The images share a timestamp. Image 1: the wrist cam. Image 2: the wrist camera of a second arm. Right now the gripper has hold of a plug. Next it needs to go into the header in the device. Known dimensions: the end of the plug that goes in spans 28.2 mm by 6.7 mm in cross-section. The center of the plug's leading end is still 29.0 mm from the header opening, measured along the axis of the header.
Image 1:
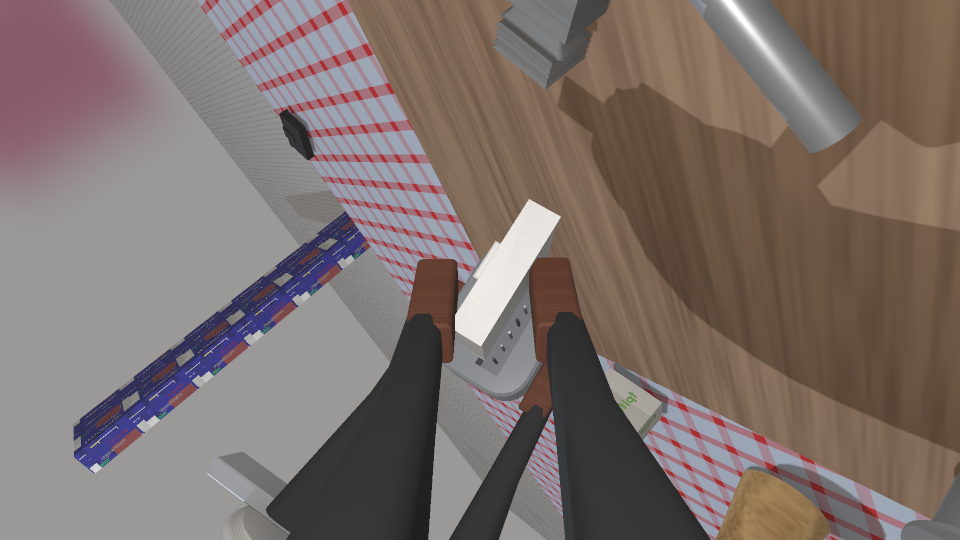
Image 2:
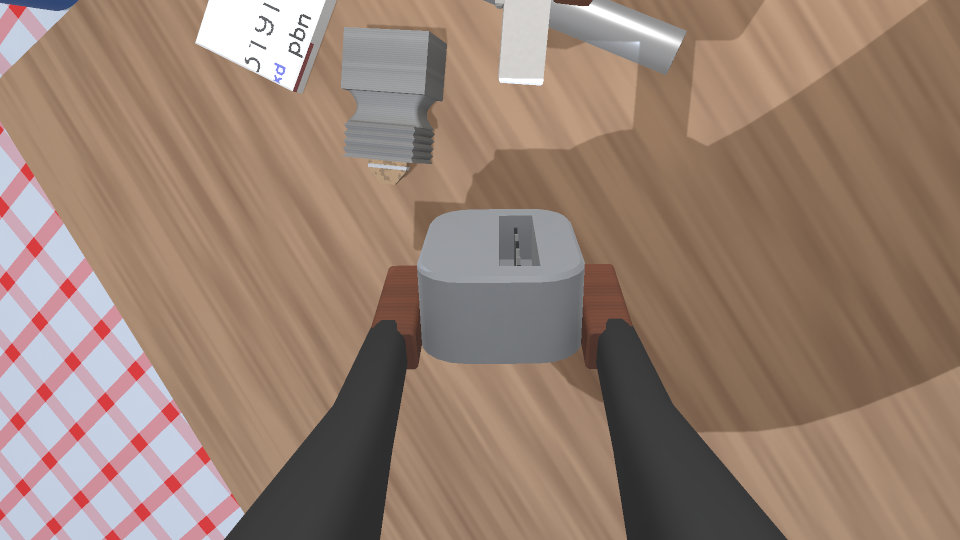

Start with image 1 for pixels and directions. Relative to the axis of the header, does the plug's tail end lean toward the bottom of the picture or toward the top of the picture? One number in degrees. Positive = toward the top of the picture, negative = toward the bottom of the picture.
0
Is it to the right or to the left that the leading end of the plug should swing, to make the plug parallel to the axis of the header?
Right
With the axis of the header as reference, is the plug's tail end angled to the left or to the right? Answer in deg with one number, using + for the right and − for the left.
5
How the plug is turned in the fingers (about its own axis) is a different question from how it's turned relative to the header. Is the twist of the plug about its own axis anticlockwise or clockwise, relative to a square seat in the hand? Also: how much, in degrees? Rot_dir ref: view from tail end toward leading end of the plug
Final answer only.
32 deg clockwise
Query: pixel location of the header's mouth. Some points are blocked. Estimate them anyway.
x=512, y=324
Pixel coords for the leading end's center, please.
x=504, y=300
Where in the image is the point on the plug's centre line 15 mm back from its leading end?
x=505, y=283
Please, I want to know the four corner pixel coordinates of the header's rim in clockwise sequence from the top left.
x=528, y=275, x=550, y=287, x=496, y=376, x=474, y=363
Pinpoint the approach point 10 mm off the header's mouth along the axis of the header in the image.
x=510, y=317
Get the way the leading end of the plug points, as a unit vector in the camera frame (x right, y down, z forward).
[0.02, 0.28, 0.96]
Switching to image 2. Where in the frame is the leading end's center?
x=517, y=79
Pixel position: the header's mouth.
x=517, y=237
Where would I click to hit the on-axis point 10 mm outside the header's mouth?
x=517, y=186
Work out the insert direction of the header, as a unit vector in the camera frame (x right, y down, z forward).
[0.02, 0.92, 0.38]
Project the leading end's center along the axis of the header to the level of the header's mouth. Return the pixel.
x=517, y=238
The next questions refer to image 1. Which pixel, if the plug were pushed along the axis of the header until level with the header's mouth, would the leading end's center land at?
x=512, y=325
